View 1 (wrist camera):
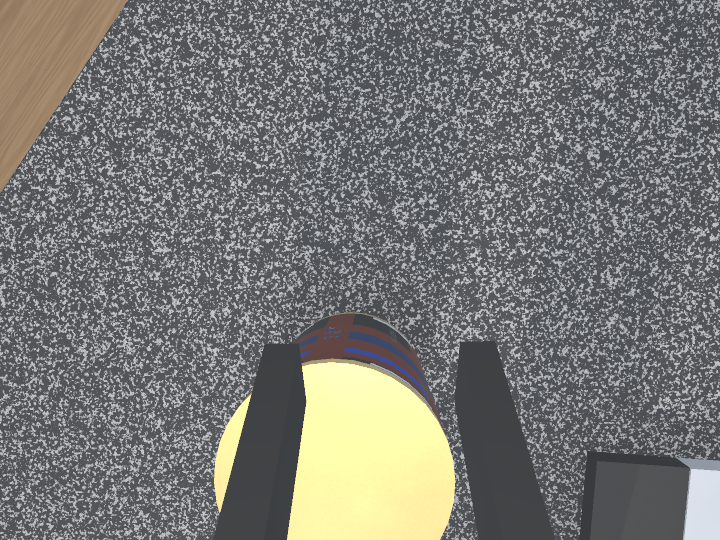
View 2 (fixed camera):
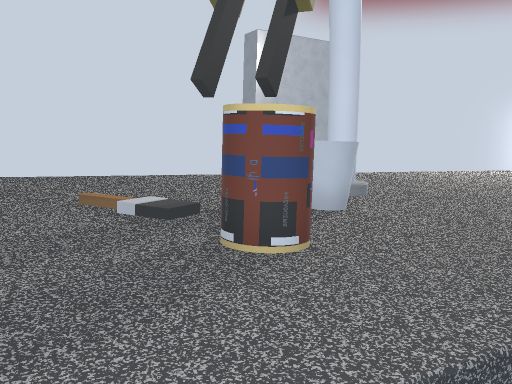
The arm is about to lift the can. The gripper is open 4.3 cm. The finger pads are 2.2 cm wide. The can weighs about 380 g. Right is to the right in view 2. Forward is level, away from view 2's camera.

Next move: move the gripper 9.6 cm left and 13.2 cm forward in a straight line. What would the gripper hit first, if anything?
Nothing
